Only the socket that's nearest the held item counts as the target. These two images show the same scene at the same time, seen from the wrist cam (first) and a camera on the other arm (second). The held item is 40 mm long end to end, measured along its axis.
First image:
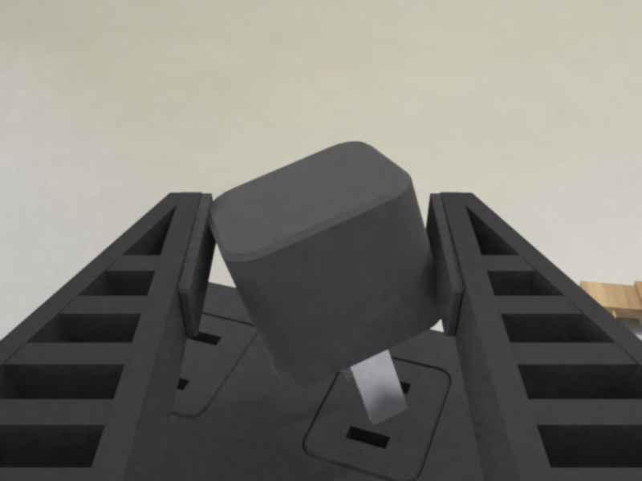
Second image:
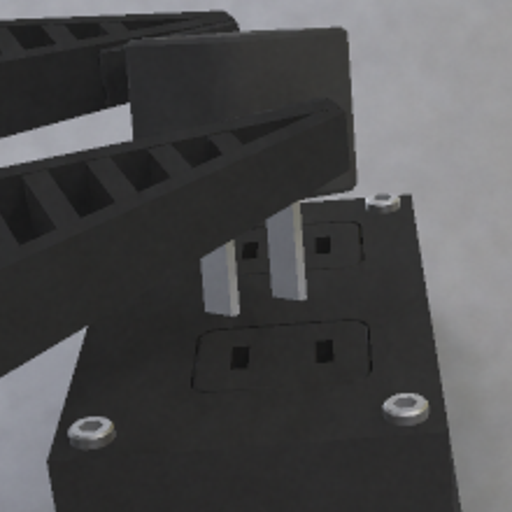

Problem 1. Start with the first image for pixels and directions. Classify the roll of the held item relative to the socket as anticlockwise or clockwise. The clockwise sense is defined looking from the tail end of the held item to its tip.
anticlockwise
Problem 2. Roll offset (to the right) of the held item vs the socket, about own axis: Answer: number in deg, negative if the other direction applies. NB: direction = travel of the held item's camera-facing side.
42
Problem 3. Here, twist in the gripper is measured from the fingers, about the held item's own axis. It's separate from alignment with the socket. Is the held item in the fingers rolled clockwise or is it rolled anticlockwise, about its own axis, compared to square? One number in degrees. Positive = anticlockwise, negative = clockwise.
18
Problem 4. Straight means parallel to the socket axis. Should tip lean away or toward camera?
away
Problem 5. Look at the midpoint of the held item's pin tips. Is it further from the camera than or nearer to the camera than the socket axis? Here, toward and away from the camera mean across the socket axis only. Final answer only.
nearer
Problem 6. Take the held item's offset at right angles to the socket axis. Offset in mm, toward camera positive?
3.1 mm
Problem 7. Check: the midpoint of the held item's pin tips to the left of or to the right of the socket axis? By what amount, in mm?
left, 0.5 mm
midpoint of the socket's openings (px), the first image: (379, 409)
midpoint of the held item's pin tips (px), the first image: (375, 392)
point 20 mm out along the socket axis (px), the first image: (374, 330)
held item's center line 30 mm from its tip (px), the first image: (322, 248)
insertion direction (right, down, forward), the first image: [0.09, 0.81, 0.59]
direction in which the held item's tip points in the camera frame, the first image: [0.30, 0.83, 0.47]
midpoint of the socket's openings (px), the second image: (282, 354)
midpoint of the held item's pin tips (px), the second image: (256, 307)
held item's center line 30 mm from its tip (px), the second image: (240, 103)
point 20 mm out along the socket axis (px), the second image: (269, 231)
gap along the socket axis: 8.4 mm
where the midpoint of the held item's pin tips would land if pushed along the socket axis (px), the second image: (262, 358)
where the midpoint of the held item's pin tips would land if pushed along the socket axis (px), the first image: (377, 423)
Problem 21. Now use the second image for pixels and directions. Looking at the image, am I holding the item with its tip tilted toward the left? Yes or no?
Yes
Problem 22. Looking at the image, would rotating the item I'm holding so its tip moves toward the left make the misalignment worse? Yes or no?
Yes
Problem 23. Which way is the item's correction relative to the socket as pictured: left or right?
Right
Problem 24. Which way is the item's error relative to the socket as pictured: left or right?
Left
